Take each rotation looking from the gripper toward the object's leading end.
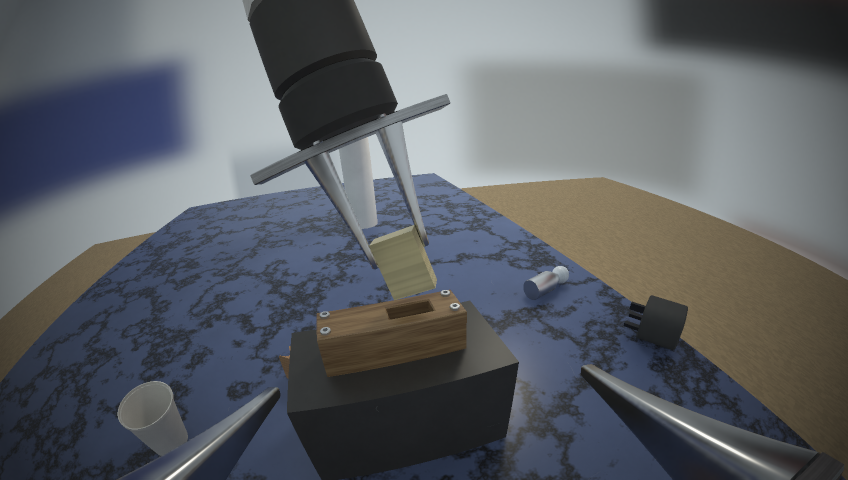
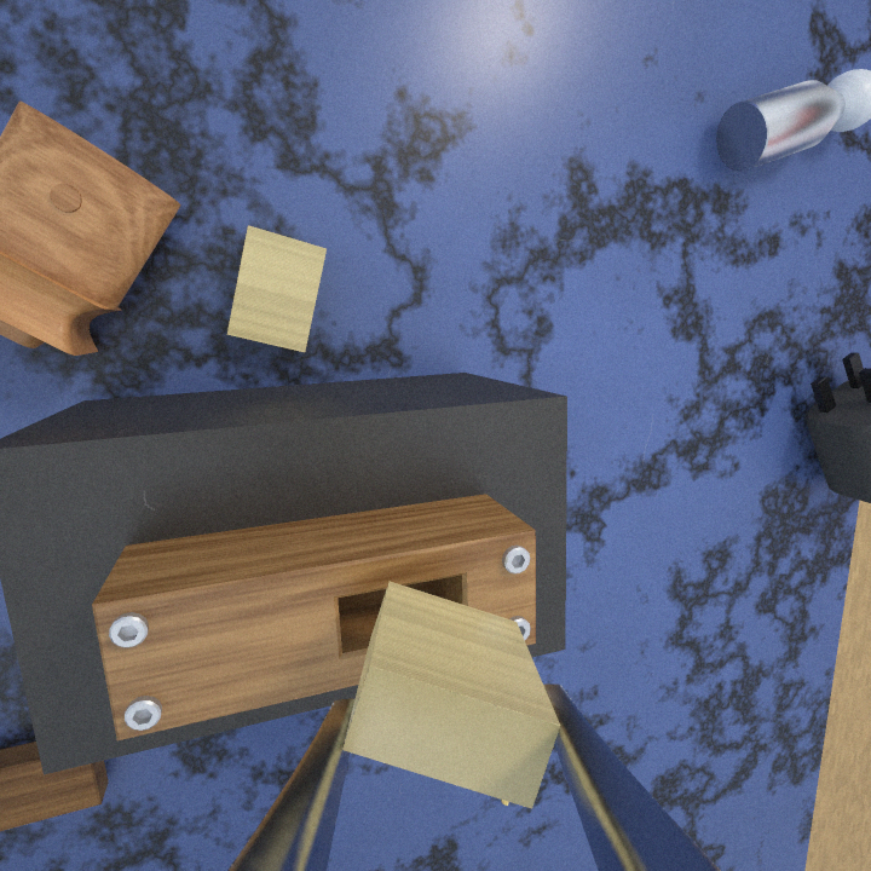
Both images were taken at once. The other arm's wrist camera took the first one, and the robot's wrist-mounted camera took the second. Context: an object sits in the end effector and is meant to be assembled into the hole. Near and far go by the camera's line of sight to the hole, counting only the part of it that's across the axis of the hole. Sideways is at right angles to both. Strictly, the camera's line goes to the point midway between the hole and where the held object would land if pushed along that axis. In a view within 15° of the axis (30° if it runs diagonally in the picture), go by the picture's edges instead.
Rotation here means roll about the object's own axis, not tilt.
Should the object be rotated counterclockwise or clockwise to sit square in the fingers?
Counterclockwise
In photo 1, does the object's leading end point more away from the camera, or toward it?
Away
